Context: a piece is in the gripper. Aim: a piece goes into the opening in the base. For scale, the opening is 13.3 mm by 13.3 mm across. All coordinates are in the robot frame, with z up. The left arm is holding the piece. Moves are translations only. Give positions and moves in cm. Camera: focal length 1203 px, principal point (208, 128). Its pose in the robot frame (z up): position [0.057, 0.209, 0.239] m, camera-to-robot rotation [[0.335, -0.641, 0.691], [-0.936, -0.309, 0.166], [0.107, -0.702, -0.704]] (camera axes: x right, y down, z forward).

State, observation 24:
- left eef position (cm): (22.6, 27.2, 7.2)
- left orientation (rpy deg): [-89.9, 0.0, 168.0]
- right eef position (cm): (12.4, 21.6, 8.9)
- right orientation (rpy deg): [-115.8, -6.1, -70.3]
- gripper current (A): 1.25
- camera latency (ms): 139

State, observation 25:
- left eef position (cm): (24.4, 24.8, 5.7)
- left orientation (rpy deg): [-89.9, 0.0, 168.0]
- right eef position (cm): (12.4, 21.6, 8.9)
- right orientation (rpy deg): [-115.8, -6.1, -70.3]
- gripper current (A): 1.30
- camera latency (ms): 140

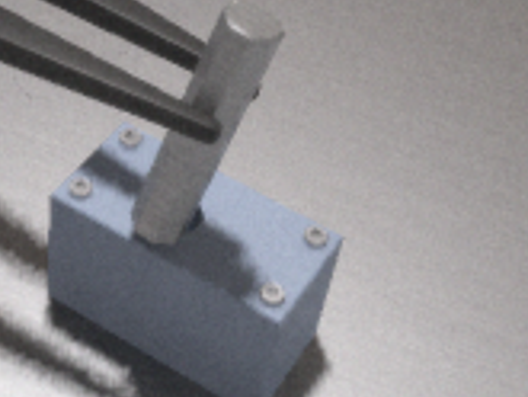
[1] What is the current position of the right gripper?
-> (12.4, 21.6, 8.9)
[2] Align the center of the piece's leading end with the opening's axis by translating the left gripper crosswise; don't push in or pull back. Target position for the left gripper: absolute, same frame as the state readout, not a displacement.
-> (25.2, 24.6, 5.7)
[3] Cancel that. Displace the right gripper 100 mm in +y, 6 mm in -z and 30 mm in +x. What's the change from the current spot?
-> (3.0, 10.0, -0.6)
